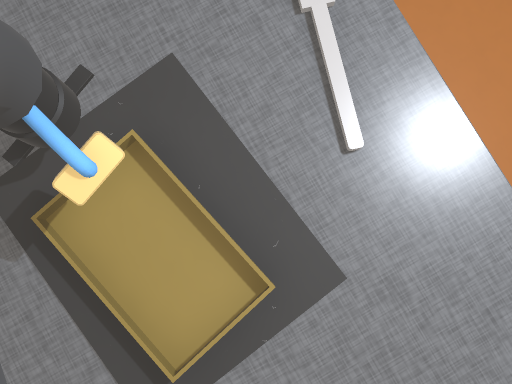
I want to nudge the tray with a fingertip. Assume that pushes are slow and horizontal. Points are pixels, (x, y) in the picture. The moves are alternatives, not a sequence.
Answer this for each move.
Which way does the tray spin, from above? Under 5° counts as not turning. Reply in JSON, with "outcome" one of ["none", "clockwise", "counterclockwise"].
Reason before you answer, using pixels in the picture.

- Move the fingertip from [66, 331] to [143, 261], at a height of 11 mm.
Center of mass: [155, 252]
Looking along the push, its line passes 1 mm left of the center of mass.
That leaves almost no lever to turn it.
Answer: {"outcome": "none"}

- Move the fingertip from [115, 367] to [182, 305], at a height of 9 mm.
Center of mass: [155, 252]
Looking along the push, its line passes 58 mm right of the center of mass.
Pushing on the right turns it counterclockwise.
Answer: {"outcome": "counterclockwise"}

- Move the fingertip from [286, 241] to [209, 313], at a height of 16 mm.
Center of mass: [155, 252]
Looking along the push, its line passes 81 mm left of the center of mass.
Pushing on the left turns it clockwise.
Answer: {"outcome": "clockwise"}

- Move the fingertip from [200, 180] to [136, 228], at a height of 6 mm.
Center of mass: [155, 252]
Looking along the push, its line passes 32 mm right of the center of mass.
Pushing on the right turns it counterclockwise.
Answer: {"outcome": "counterclockwise"}

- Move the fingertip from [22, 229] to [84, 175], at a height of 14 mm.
Center of mass: [155, 252]
Looking along the push, its line passes 106 mm left of the center of mass.
Pushing on the left turns it clockwise.
Answer: {"outcome": "clockwise"}

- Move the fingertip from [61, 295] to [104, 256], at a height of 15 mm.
Center of mass: [155, 252]
Looking along the push, its line passes 30 mm left of the center of mass.
Pushing on the left turns it clockwise.
Answer: {"outcome": "clockwise"}
